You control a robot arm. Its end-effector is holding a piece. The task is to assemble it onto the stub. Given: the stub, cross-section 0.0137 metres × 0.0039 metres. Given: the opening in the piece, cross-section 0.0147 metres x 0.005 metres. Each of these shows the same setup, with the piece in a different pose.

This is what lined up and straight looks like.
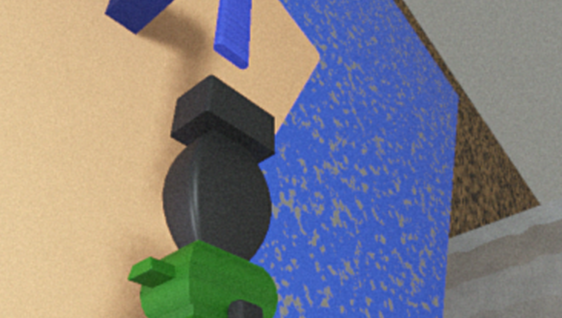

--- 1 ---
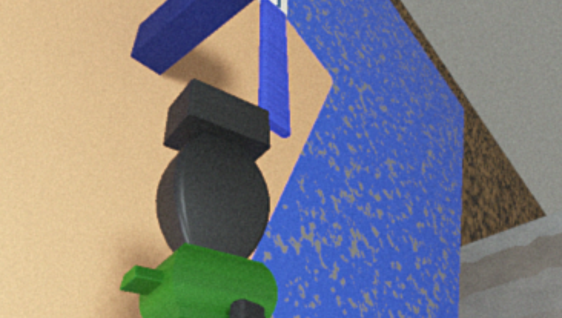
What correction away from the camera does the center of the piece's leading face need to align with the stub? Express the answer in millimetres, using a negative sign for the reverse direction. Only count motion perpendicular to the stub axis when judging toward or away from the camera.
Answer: 16.1
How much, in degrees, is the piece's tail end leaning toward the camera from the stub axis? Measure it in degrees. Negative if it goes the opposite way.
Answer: 0.2
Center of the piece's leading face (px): [219, 109]
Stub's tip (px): [274, 127]

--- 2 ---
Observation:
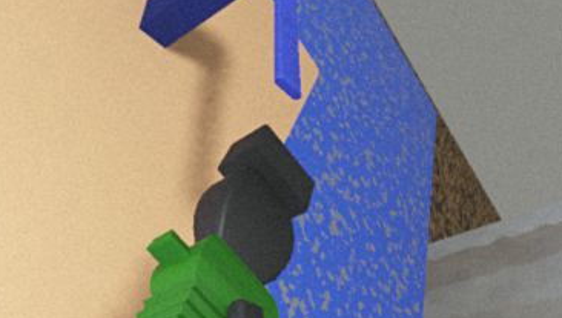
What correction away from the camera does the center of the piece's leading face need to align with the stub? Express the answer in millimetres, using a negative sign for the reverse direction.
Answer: 2.3
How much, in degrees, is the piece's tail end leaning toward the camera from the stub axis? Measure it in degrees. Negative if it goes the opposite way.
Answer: 21.5
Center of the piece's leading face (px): [273, 164]
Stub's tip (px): [288, 89]

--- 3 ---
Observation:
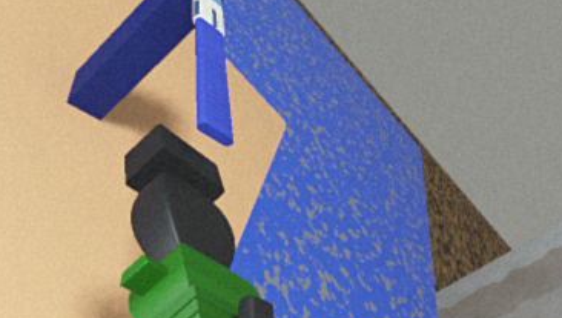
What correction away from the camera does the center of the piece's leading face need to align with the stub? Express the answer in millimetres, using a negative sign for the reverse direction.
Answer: -7.4
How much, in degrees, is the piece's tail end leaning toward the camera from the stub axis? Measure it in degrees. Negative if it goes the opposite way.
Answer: 10.4
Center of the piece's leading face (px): [172, 161]
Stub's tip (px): [215, 134]

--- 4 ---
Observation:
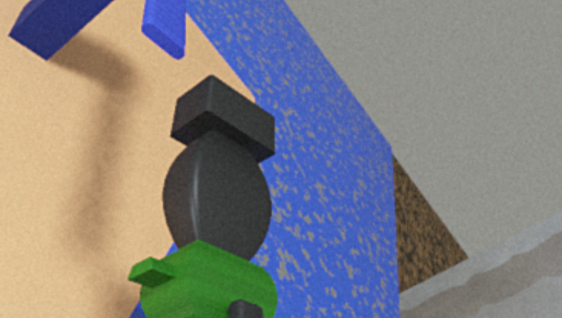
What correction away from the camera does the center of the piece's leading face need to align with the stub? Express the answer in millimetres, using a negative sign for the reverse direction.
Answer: -19.9
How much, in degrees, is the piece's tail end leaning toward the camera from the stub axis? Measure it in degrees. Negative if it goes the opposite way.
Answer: -8.5
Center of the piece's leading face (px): [227, 108]
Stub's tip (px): [163, 42]

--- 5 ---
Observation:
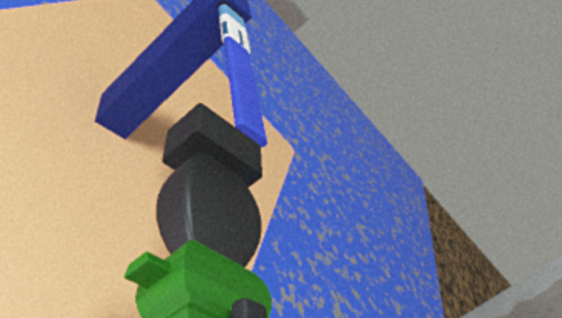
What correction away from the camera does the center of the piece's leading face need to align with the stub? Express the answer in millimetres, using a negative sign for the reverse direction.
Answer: 9.8
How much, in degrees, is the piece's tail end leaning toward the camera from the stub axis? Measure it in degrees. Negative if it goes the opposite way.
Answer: -1.0
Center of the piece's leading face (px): [215, 138]
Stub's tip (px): [251, 135]

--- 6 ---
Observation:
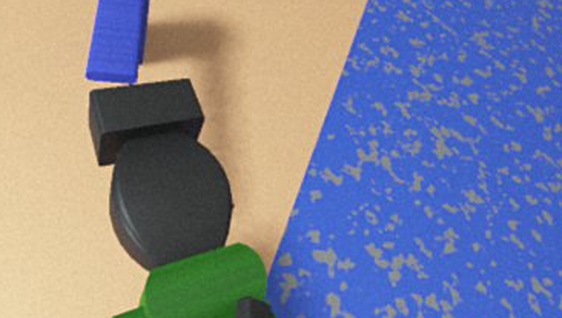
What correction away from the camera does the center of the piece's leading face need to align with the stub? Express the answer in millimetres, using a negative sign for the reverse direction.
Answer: 4.3
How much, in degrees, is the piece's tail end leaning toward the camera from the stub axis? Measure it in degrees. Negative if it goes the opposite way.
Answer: -2.4
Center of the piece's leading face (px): [139, 100]
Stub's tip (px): [111, 77]

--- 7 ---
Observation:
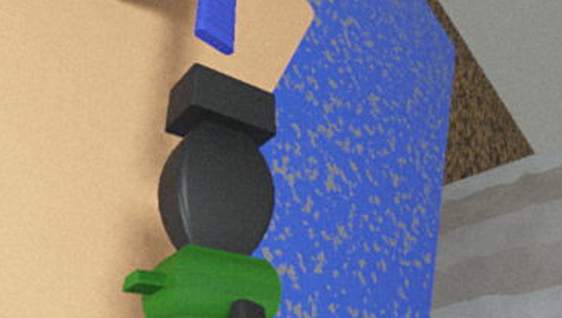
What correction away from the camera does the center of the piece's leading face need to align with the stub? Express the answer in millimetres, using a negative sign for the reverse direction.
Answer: -2.7
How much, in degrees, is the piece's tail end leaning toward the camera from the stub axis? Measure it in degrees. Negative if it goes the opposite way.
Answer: -0.2
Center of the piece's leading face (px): [223, 92]
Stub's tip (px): [214, 42]
